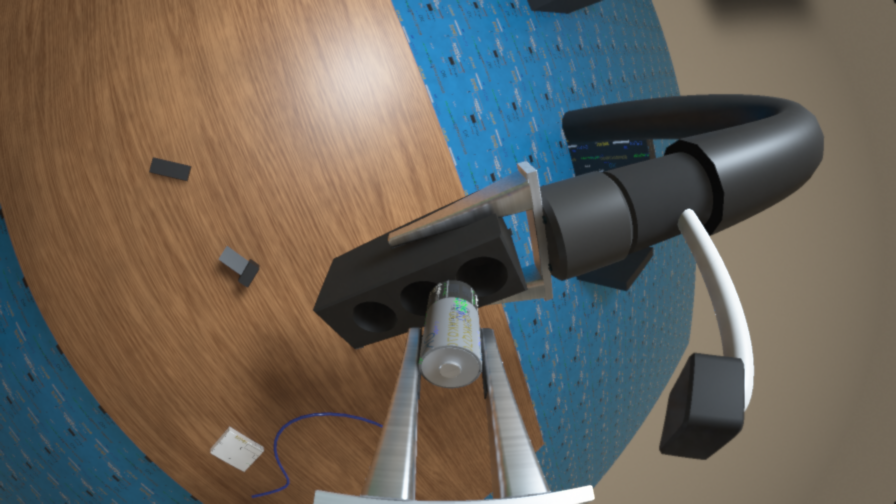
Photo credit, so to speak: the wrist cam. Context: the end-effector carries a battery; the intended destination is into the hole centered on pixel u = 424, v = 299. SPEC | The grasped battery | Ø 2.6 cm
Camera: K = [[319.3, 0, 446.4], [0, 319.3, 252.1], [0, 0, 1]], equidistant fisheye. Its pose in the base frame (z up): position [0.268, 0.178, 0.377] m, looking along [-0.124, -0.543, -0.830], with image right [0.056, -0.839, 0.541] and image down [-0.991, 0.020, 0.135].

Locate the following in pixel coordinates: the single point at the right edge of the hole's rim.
[449, 299]
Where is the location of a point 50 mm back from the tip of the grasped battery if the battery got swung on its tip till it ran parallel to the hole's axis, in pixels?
[456, 382]
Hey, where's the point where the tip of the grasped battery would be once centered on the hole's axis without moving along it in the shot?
[424, 302]
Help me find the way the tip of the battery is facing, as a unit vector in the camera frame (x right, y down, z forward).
[0.04, -0.43, 0.90]
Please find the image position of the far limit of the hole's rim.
[425, 316]
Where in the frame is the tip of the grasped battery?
[453, 300]
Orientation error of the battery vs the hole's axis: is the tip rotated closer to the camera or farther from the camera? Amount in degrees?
Farther, 11 degrees
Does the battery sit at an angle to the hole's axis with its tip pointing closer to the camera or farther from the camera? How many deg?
Farther, 11 degrees
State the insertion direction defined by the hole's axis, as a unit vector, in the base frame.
[0.49, -0.44, -0.75]
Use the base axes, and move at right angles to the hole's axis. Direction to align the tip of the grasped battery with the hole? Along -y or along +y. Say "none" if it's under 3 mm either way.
+y
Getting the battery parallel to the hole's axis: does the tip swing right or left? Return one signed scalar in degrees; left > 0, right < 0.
3
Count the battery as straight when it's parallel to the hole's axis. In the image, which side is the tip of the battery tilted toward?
Right
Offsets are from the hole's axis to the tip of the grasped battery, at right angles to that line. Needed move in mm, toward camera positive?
-1.6 mm
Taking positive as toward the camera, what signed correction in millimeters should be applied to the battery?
-1.6 mm
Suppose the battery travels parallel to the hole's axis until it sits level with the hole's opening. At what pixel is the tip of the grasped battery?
[452, 297]
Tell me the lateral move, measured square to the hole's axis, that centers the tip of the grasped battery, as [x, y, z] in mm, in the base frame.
[-2.1, 12.6, -8.7]
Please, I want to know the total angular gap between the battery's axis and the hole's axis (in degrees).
12 degrees
